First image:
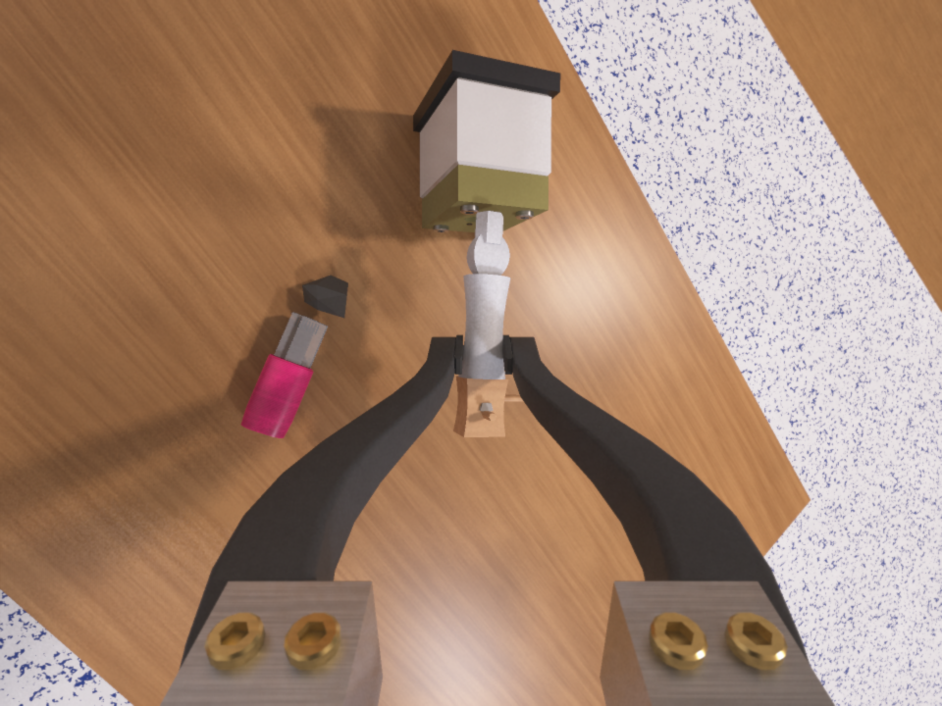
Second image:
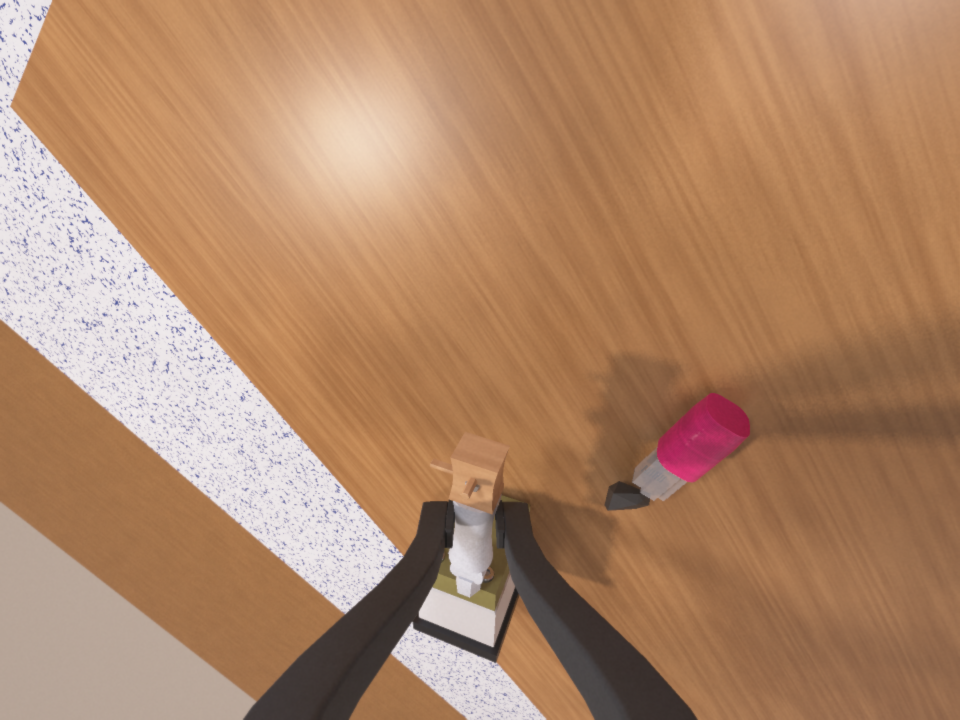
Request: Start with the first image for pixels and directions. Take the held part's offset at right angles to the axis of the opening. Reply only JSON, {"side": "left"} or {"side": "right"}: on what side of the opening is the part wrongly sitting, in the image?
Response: {"side": "right"}
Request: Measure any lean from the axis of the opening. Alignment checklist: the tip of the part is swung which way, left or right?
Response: right
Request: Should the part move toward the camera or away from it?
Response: away
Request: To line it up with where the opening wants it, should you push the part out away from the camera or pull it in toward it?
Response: Push out
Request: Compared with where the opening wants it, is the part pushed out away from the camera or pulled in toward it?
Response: Pulled in
